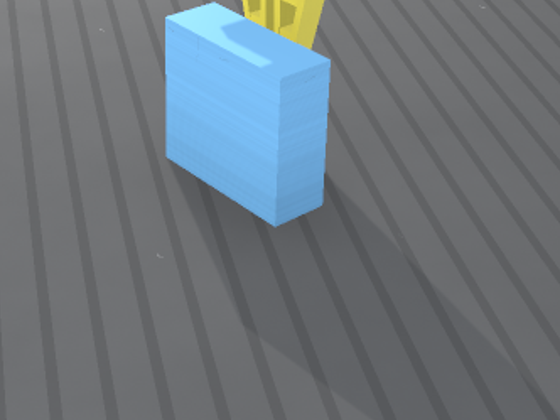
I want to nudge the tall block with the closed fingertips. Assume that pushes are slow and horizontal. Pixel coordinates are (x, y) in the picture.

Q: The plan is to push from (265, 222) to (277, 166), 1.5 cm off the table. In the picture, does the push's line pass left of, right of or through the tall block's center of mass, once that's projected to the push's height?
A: Right of it

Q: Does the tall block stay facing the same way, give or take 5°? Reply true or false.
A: false
